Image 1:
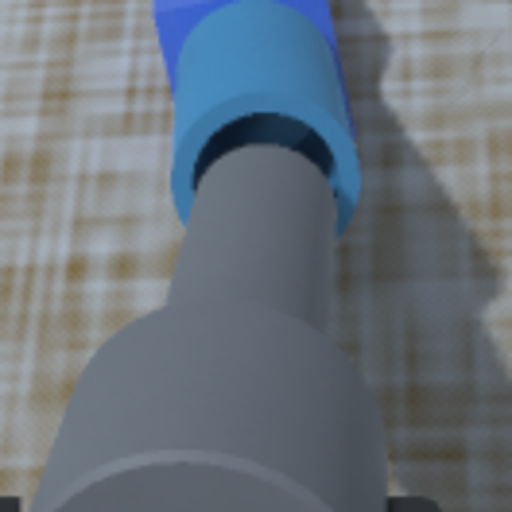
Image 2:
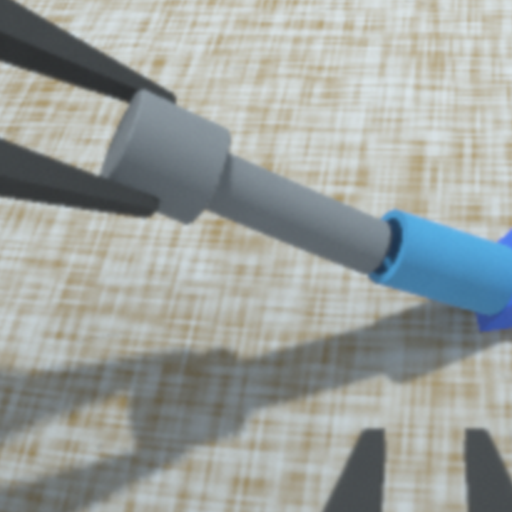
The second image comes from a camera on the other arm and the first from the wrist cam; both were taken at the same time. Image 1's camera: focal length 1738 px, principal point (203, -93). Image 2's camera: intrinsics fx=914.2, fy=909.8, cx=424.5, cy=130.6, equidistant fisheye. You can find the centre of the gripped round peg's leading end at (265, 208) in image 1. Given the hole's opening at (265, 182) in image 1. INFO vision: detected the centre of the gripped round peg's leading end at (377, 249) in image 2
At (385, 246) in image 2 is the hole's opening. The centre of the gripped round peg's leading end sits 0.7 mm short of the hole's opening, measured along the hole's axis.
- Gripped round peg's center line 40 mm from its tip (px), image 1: (227, 428)
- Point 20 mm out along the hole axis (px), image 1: (274, 272)
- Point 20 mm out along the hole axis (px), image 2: (307, 221)
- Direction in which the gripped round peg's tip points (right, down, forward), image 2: [0.81, 0.40, 0.42]
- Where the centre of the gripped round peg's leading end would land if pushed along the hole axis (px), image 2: (380, 250)
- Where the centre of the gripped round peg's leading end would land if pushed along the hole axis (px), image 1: (265, 205)

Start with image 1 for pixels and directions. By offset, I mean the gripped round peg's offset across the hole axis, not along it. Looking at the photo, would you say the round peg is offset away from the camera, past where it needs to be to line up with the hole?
Yes

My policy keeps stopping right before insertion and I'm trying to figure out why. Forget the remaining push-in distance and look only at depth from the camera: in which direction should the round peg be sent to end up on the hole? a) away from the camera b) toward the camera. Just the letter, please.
b

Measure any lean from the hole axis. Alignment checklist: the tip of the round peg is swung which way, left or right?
right

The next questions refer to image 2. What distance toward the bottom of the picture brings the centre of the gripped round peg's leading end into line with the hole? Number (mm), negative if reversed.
-1.2

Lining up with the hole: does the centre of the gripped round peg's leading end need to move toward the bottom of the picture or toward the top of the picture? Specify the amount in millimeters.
Up, 1.2 mm
